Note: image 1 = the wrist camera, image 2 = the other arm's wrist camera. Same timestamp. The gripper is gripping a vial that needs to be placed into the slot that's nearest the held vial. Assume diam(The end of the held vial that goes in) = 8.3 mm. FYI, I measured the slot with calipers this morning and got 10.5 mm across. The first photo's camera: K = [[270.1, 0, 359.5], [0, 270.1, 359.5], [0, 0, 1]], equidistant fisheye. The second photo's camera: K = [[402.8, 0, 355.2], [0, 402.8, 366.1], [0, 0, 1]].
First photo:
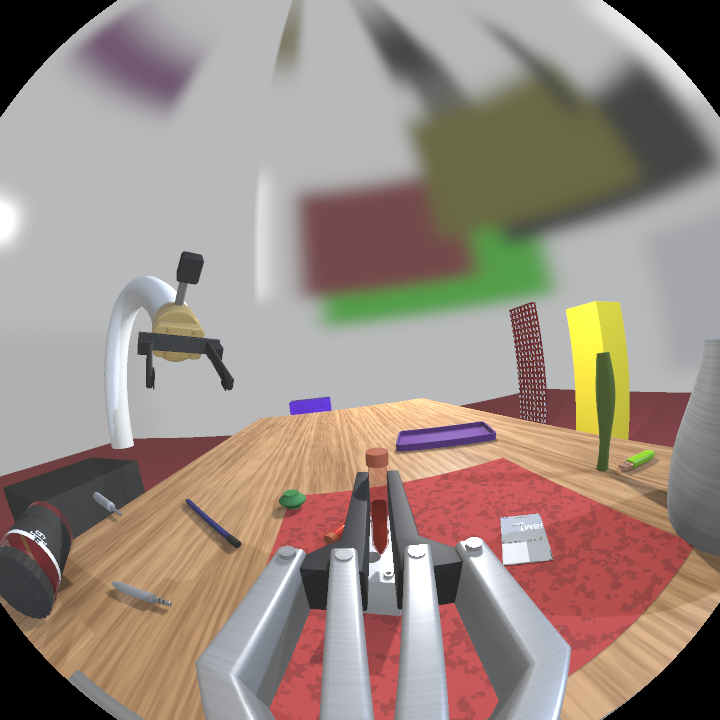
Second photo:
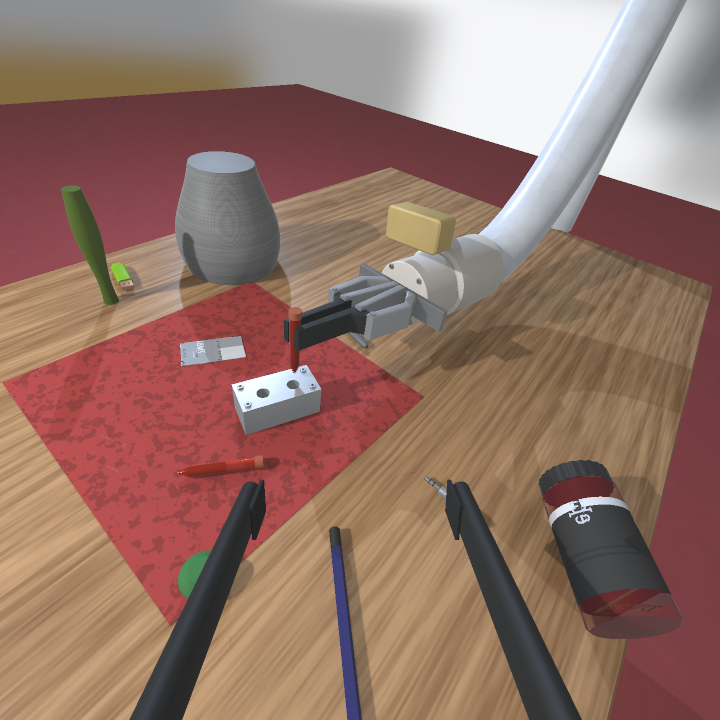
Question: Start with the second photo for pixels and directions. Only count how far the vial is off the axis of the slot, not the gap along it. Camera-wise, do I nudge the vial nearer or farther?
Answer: nearer
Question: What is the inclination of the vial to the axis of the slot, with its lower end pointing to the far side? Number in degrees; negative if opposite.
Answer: -4
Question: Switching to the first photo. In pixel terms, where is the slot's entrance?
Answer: (371, 557)
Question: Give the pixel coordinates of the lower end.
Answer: (380, 554)
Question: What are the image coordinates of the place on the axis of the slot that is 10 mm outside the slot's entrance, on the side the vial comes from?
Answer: (369, 543)
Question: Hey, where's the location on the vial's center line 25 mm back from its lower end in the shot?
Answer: (379, 516)
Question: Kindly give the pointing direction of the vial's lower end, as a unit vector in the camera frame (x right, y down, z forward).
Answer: [0.06, 1.00, 0.01]
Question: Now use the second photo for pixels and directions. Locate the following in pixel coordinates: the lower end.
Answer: (294, 372)
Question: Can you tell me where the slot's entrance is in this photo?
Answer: (293, 384)
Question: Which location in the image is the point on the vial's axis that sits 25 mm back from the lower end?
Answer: (294, 348)
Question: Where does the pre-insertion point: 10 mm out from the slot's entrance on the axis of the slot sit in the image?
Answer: (293, 375)
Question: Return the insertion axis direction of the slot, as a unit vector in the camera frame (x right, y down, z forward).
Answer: [-0.11, 0.72, 0.68]
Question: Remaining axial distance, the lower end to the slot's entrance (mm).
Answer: 6.1 mm
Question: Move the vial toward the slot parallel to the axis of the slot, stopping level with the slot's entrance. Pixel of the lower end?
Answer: (294, 377)
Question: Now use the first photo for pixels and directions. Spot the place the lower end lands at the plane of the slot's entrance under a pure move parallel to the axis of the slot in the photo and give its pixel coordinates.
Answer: (381, 562)
